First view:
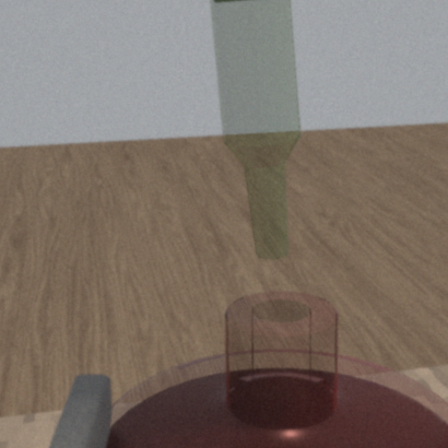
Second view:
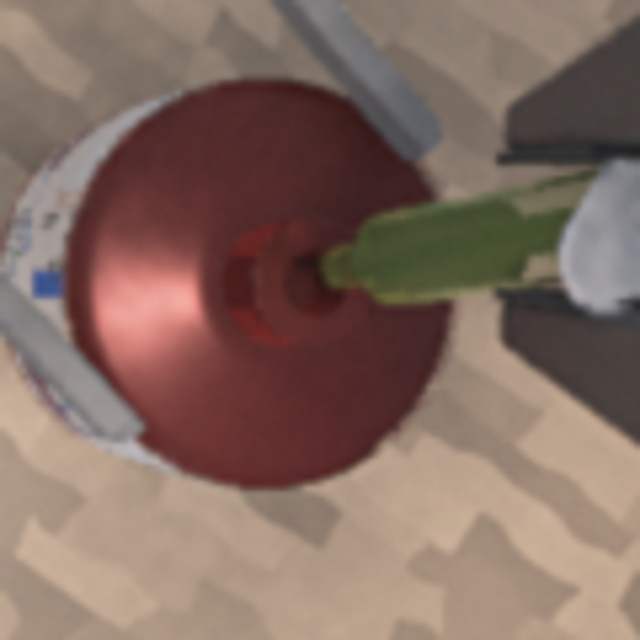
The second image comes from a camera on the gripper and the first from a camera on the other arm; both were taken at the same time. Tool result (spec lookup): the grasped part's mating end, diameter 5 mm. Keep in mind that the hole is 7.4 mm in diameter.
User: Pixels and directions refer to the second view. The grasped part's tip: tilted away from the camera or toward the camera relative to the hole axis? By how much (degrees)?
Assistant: Toward, 3 deg

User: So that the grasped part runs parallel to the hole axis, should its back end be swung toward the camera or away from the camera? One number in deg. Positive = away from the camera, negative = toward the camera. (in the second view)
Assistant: -3

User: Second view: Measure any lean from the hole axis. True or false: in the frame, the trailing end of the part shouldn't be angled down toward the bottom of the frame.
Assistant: False

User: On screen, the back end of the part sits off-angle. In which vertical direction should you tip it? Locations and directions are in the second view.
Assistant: Down

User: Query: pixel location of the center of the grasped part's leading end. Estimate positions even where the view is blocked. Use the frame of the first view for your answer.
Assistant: [272, 254]

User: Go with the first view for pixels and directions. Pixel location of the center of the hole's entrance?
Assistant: [281, 310]

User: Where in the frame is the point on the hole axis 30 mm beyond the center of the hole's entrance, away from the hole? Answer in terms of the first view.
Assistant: [280, 69]

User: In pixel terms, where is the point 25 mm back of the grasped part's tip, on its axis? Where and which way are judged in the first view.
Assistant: [254, 47]

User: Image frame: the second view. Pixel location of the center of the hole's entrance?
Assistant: [315, 282]

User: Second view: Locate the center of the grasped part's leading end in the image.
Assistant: [339, 267]

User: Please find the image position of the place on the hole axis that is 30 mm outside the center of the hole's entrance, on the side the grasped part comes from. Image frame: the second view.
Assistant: [415, 281]

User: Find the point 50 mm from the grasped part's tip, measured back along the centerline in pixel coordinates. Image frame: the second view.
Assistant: [564, 229]

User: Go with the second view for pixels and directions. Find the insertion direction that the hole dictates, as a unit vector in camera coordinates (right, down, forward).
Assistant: [-0.36, 0.07, 0.93]

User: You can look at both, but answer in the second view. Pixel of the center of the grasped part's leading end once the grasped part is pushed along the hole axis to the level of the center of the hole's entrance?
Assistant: [316, 268]

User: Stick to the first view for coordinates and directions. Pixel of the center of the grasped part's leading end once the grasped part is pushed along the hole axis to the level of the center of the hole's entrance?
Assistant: [272, 313]

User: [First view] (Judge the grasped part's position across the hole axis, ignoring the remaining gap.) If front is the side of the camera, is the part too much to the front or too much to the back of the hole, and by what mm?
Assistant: Too much to the front, 1 mm.
